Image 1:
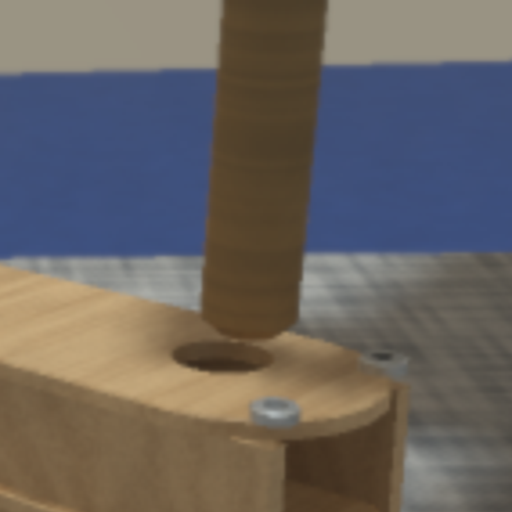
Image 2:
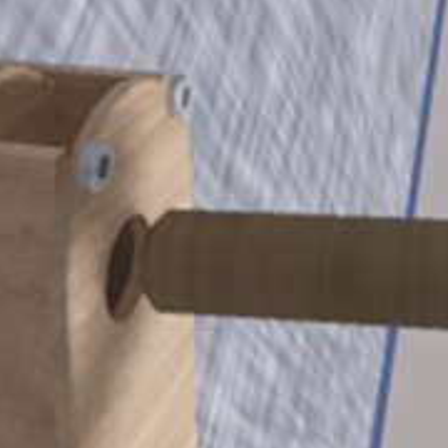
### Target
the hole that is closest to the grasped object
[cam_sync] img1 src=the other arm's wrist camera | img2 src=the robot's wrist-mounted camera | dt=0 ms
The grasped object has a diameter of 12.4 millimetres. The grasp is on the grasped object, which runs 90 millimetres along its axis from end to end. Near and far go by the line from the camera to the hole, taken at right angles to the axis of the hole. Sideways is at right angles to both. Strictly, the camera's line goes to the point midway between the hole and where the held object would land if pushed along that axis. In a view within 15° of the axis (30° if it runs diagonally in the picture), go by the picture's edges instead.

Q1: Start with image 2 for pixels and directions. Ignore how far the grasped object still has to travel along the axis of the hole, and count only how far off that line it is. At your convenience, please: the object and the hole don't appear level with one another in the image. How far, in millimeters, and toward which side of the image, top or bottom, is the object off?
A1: Toward the top, 1 mm
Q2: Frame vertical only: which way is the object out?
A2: Toward the top
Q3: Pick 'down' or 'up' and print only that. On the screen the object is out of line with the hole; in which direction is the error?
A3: up
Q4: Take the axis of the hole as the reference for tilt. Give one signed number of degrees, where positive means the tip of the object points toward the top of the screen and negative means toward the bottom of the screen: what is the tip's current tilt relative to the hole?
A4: -4
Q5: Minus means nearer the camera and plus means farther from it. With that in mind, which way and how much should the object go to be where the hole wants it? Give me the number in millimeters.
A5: +3 mm
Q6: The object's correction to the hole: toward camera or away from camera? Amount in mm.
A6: Away from camera, 3 mm.
